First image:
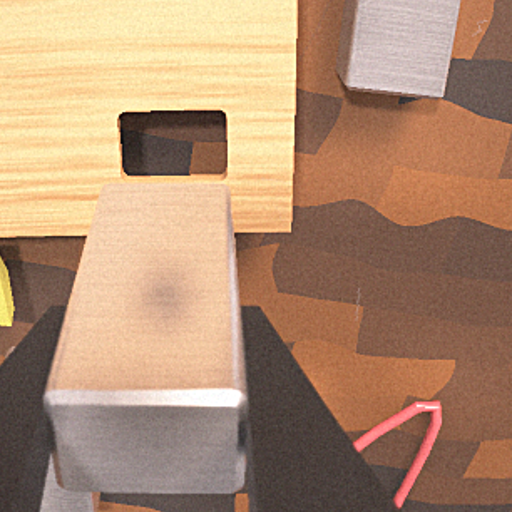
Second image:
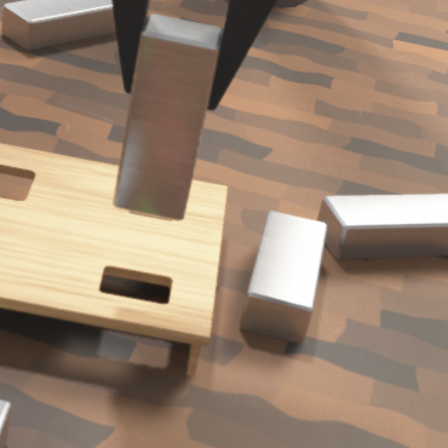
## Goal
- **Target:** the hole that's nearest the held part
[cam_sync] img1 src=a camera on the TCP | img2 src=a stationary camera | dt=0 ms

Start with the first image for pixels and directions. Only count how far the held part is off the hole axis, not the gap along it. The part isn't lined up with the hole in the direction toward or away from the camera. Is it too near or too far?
Too far
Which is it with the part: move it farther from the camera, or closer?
Move it closer to the camera, 2.0 mm.
